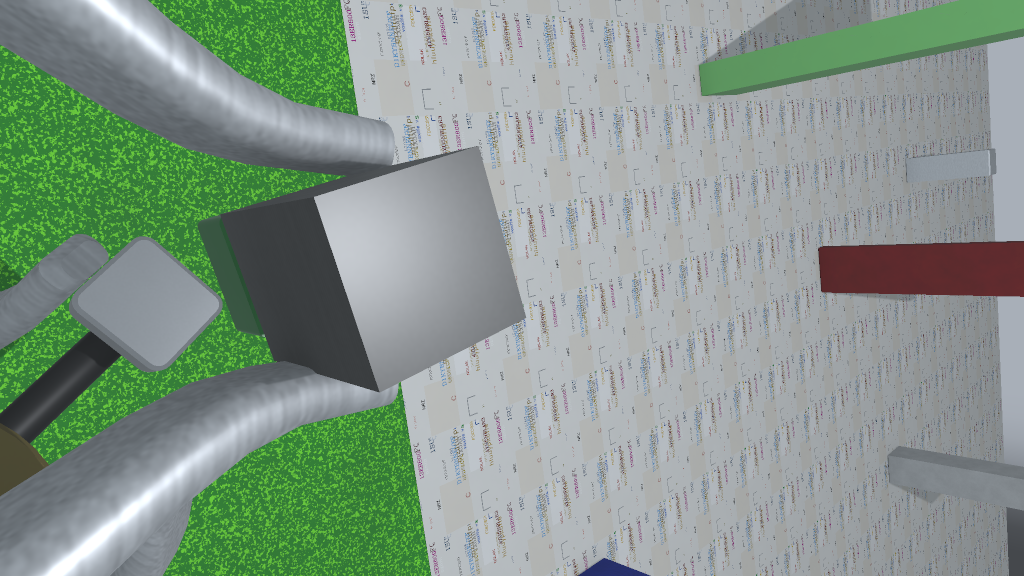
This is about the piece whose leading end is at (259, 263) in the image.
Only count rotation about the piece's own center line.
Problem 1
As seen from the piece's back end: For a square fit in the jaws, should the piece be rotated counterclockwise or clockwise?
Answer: clockwise
